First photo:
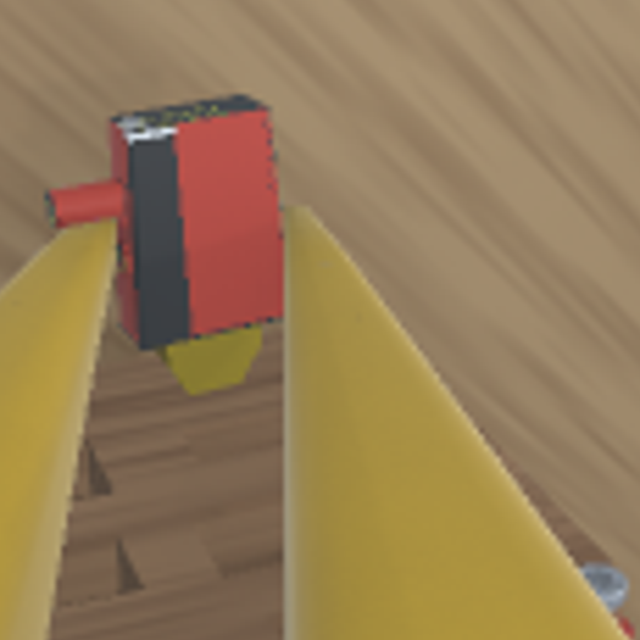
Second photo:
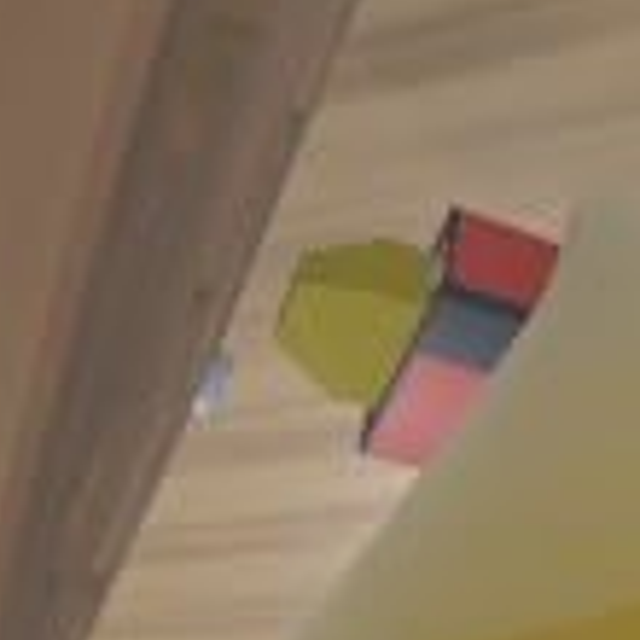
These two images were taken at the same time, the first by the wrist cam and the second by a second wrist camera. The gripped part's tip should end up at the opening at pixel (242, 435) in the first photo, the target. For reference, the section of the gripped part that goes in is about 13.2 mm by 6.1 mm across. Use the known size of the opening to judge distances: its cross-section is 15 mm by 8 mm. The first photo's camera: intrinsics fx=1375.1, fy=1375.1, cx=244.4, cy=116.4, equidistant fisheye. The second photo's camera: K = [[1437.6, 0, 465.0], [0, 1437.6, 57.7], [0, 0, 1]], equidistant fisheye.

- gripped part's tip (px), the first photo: (210, 384)
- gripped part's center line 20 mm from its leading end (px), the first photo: (199, 247)
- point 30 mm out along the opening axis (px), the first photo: (242, 233)
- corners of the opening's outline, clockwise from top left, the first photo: (179, 430), (283, 409), (306, 439), (199, 462)
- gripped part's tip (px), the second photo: (288, 297)
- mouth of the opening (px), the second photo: (203, 352)
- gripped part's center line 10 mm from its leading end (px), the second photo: (409, 335)
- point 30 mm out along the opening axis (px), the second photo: (567, 503)
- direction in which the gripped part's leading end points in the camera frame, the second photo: [-0.94, -0.32, -0.13]
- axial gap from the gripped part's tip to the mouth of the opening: 4.2 mm
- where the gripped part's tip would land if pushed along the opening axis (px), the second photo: (238, 275)
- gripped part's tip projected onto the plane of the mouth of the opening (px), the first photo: (211, 410)

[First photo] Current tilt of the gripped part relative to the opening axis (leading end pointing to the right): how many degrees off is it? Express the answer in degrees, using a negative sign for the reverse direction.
4

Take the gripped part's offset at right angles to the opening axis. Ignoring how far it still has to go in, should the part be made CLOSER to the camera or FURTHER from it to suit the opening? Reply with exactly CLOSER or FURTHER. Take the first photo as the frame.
CLOSER

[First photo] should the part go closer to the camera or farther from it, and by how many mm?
closer to the camera, 6.2 mm

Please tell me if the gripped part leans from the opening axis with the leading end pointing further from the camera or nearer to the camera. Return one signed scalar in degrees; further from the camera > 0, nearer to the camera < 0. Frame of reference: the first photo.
-6

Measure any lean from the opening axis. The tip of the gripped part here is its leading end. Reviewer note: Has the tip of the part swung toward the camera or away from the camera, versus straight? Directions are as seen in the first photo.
The tip has swung 6° toward the camera.

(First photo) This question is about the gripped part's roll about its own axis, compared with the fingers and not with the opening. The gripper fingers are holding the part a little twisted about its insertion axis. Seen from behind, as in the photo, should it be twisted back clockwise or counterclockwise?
Clockwise

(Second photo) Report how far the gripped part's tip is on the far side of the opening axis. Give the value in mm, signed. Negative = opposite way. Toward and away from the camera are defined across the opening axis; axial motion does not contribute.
3.6

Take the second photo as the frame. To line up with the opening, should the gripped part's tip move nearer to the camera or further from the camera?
nearer
